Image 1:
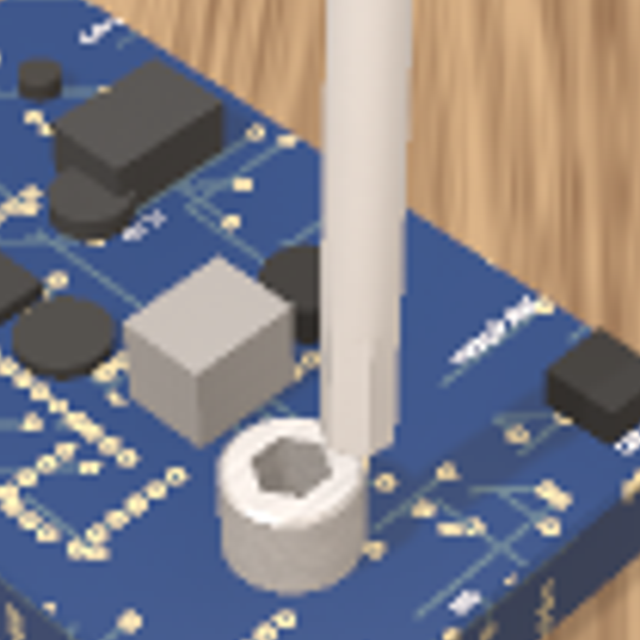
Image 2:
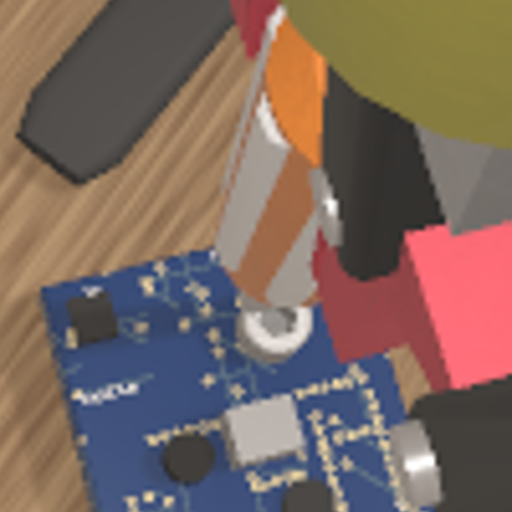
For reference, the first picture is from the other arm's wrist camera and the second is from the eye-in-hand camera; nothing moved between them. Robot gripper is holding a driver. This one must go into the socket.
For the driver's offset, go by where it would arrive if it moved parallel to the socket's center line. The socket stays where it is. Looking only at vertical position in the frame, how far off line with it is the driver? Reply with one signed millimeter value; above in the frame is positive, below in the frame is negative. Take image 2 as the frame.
+2.1 mm

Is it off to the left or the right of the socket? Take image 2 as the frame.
left

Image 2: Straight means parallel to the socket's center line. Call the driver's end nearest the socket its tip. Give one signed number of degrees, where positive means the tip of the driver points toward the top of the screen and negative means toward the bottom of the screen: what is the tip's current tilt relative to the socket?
5.8

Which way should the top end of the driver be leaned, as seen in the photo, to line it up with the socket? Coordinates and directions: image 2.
Right
